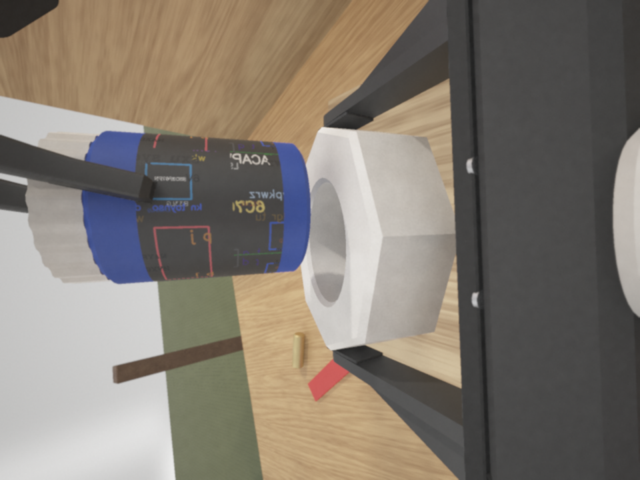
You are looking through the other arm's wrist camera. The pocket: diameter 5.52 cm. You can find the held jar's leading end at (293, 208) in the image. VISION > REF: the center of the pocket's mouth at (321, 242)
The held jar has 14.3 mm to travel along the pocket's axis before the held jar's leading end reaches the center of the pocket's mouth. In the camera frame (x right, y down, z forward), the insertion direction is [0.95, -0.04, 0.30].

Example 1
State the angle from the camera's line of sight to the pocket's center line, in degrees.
72 deg

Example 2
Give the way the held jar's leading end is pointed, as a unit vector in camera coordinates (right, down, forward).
[0.95, -0.04, 0.32]

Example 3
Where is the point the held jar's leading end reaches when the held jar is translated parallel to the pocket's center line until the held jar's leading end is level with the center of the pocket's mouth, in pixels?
(325, 208)

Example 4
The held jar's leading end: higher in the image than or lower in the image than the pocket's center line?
higher

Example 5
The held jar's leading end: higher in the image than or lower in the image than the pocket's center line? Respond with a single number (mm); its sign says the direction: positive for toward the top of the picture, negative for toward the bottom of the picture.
+15

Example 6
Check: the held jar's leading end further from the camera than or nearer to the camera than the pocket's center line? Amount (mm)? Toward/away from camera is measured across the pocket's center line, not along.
nearer, 7 mm
